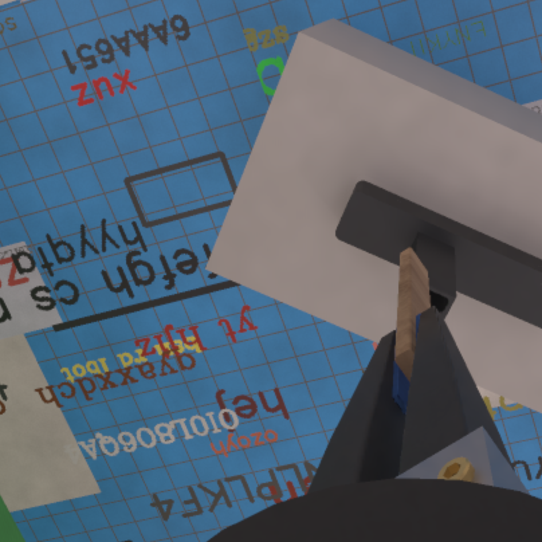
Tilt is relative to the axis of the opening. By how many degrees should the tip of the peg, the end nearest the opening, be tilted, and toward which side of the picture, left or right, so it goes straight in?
2° to the right
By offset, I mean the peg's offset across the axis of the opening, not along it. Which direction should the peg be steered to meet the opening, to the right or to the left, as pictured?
It should be steered to the right.
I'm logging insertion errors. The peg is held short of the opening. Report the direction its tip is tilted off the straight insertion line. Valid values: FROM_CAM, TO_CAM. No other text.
FROM_CAM
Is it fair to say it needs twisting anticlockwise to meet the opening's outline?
Yes
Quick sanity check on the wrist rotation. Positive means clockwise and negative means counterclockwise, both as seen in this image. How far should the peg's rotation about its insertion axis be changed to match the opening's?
-32°
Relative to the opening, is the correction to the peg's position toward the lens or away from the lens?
Away from the lens
